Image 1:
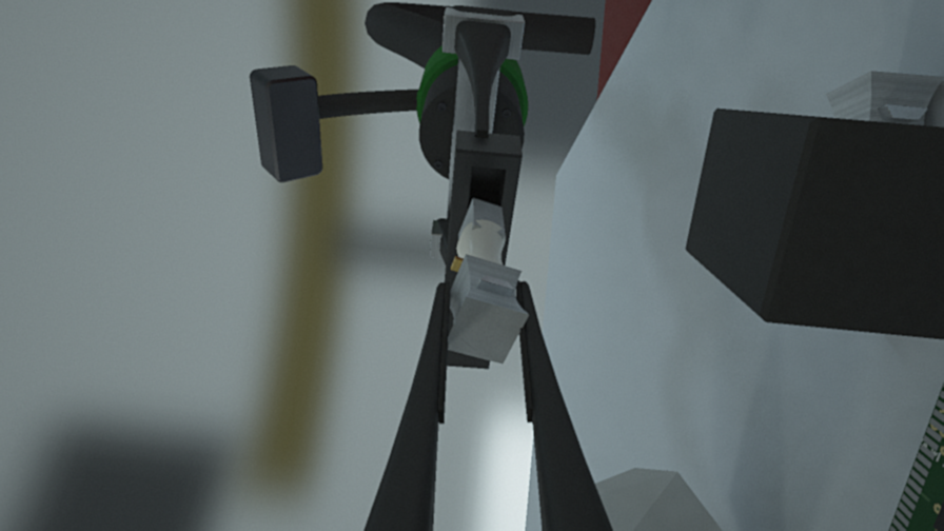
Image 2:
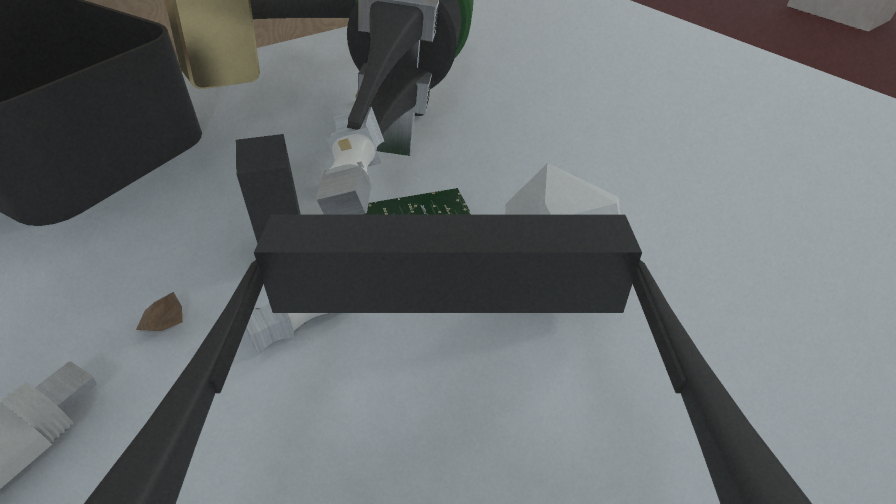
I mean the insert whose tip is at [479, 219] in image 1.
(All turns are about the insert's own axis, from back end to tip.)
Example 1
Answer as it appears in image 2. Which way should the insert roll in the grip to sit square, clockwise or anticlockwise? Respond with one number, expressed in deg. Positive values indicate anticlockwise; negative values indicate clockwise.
-21.4
